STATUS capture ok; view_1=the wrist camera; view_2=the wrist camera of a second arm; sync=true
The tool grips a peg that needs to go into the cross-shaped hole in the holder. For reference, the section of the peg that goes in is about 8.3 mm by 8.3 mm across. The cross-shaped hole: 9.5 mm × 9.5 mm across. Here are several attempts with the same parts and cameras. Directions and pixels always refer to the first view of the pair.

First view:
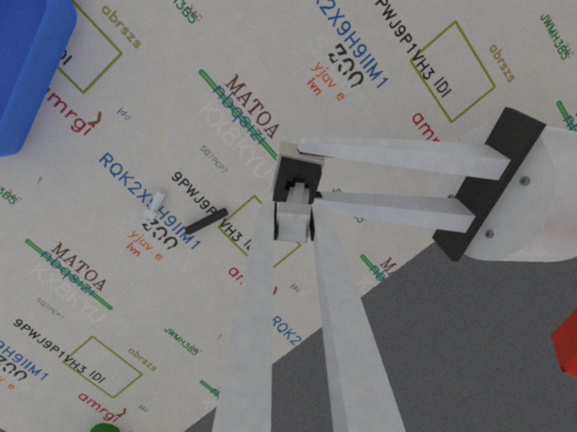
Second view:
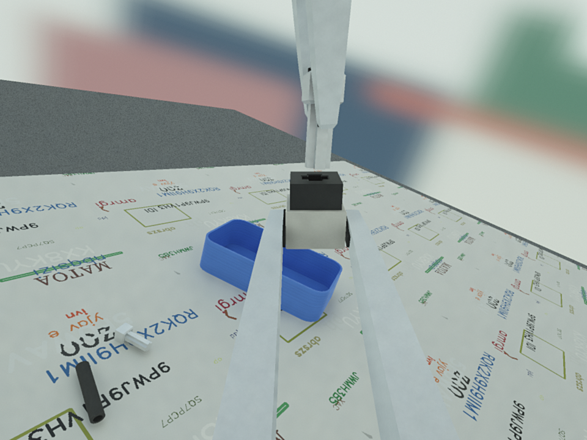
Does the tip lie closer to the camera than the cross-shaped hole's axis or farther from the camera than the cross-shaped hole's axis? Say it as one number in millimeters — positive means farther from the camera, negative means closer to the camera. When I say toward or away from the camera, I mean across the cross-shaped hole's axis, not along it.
-0.3
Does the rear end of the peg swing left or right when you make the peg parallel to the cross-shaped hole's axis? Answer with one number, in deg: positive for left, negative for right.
-4
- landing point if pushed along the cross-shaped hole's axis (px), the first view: (299, 187)

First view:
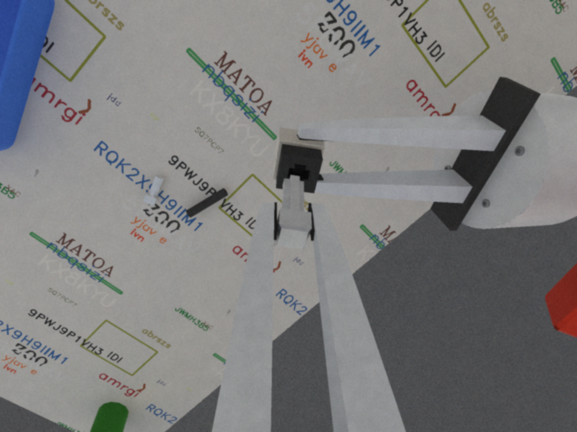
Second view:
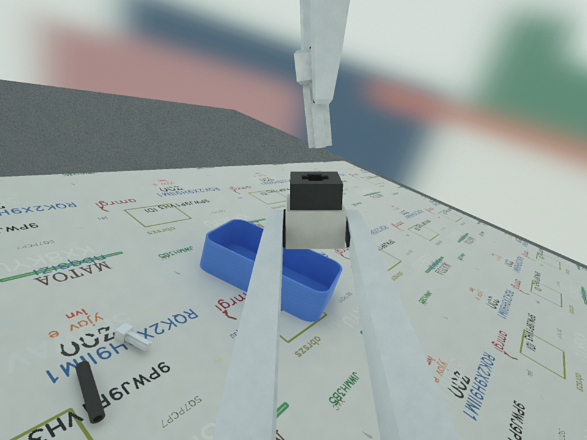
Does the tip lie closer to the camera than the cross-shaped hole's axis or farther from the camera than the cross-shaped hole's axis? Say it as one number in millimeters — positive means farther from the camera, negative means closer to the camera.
-2.4
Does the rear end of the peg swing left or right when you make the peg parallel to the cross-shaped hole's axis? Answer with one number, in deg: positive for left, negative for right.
-2
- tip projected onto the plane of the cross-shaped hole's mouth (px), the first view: (292, 170)

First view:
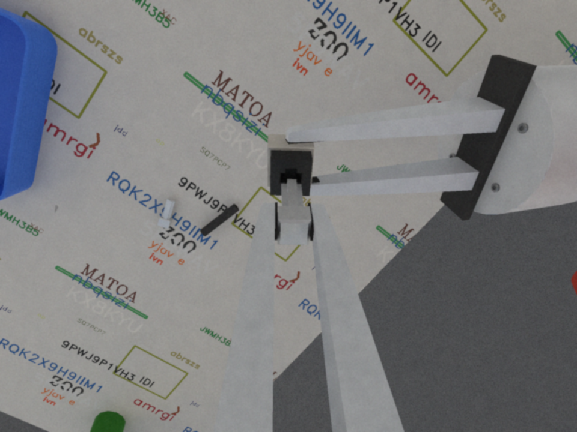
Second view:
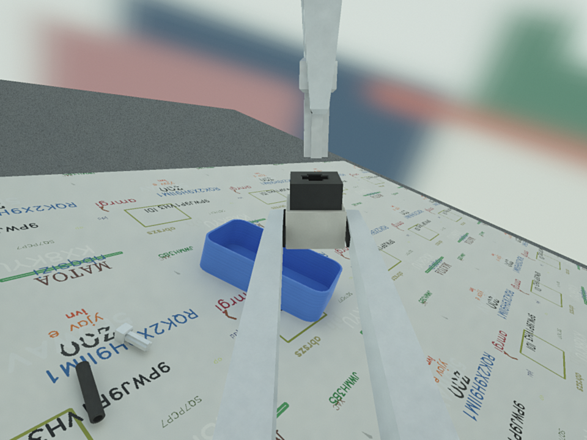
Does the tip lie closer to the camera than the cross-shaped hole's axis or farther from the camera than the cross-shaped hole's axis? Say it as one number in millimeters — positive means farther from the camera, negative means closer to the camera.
0.0
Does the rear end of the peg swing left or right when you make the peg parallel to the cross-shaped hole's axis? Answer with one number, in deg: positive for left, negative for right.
0
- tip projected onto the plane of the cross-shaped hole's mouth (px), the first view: (290, 178)

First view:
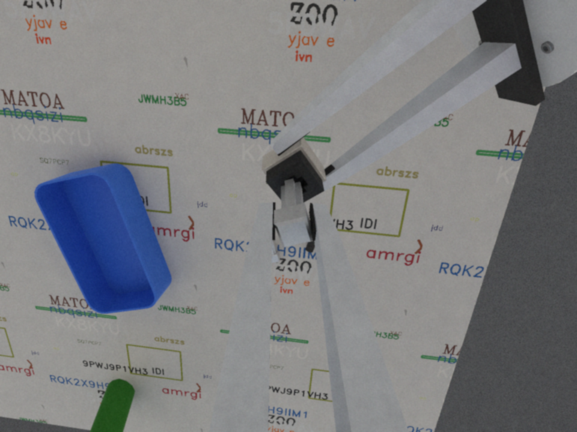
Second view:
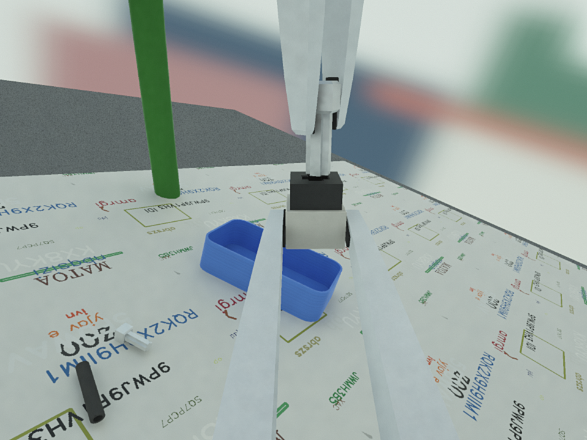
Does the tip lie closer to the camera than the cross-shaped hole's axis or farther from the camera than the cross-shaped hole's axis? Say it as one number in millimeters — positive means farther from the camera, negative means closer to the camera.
-0.3
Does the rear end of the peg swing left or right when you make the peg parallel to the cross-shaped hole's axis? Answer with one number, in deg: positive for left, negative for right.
0
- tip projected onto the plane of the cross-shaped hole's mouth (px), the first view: (291, 186)

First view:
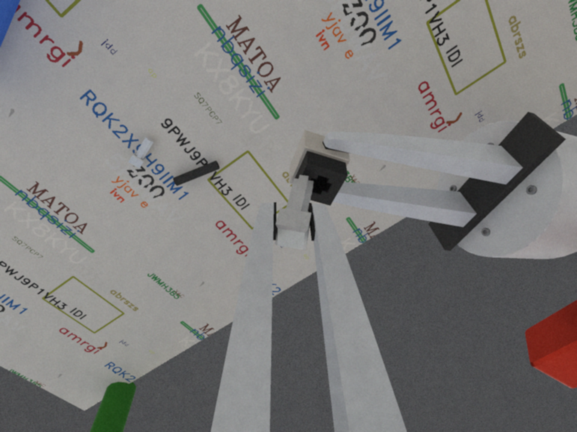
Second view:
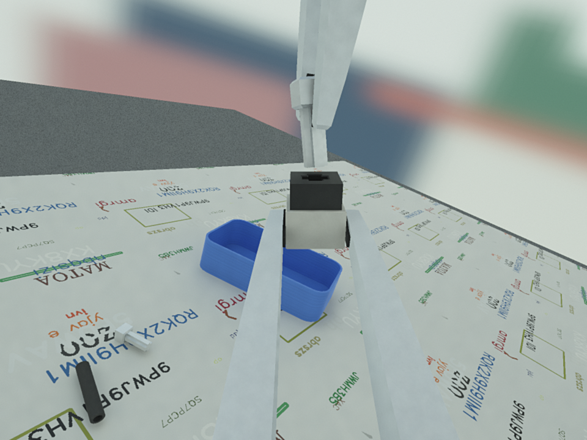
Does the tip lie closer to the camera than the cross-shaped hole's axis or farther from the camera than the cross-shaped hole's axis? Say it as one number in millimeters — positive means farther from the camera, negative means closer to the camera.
-3.7
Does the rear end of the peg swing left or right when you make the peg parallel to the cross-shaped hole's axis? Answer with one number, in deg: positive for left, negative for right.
-9
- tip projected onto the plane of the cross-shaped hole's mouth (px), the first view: (303, 179)

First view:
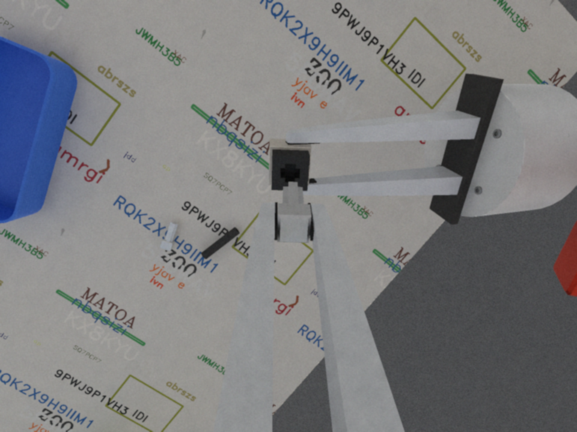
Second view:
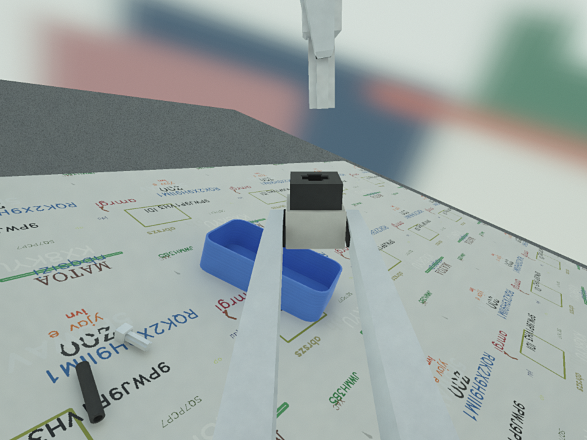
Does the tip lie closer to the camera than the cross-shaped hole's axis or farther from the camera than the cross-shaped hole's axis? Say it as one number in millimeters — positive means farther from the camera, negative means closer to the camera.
-1.7
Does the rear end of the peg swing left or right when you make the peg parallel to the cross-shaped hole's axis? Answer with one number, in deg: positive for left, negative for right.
-2
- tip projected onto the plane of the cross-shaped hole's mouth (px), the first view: (290, 170)
